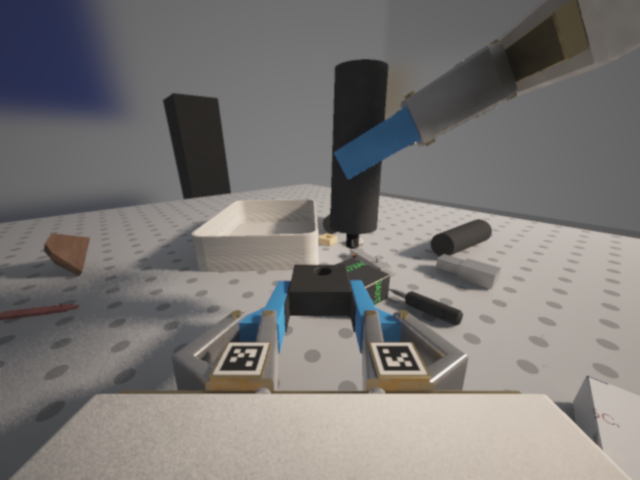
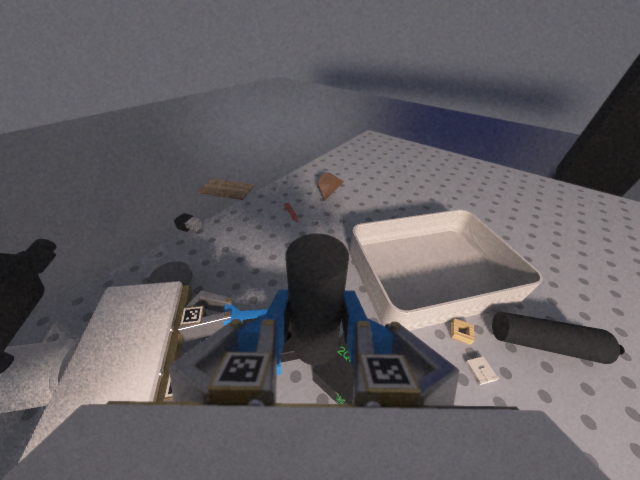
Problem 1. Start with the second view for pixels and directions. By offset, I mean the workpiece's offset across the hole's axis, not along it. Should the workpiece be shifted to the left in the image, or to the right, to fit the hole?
It should be shifted to the left.
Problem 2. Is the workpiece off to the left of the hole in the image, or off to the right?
It's off to the right.
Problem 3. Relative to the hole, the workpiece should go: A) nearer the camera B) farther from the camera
B
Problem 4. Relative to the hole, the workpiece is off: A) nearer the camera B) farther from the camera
A
